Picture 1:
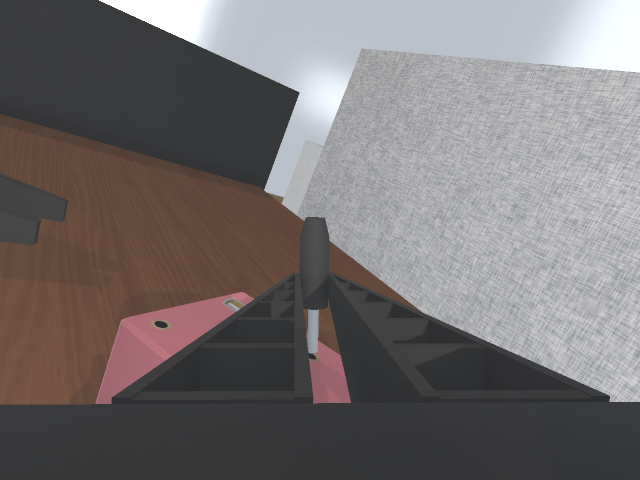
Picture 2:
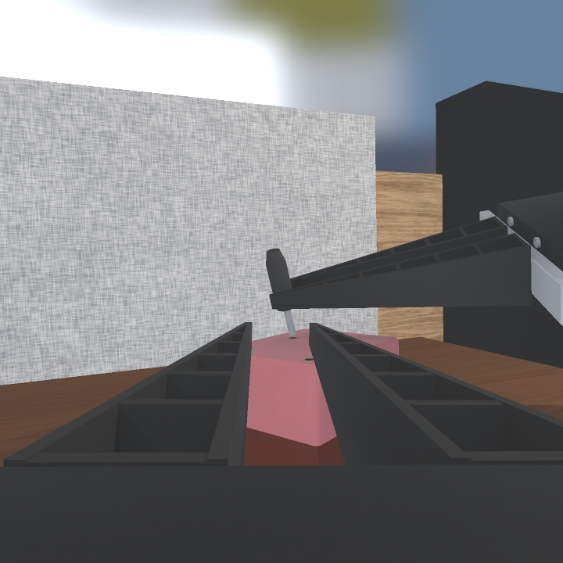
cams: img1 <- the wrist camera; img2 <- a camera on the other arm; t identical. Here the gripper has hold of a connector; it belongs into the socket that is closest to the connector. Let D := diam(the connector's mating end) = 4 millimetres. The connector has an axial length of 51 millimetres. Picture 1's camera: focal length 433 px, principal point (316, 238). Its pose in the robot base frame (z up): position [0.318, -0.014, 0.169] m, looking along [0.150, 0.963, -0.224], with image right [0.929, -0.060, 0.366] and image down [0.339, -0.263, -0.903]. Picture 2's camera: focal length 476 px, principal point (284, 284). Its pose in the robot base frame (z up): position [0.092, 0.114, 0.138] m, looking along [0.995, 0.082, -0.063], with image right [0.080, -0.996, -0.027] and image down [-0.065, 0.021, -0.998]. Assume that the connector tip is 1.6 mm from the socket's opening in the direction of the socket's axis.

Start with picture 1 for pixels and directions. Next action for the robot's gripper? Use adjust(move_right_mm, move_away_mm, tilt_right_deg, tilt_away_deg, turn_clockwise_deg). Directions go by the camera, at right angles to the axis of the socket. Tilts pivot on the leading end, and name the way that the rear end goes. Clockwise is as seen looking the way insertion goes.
adjust(0.0, 0.0, 21, -4, 0)
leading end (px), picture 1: (312, 352)
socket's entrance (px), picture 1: (310, 356)
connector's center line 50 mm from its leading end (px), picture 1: (315, 220)
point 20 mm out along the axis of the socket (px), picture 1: (330, 310)
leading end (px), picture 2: (292, 335)
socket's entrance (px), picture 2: (292, 338)
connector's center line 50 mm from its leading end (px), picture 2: (273, 252)
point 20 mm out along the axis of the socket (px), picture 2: (292, 302)
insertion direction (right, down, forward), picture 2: [0.03, 1.00, 0.06]
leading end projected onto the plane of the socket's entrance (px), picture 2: (292, 338)
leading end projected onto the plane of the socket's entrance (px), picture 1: (311, 356)
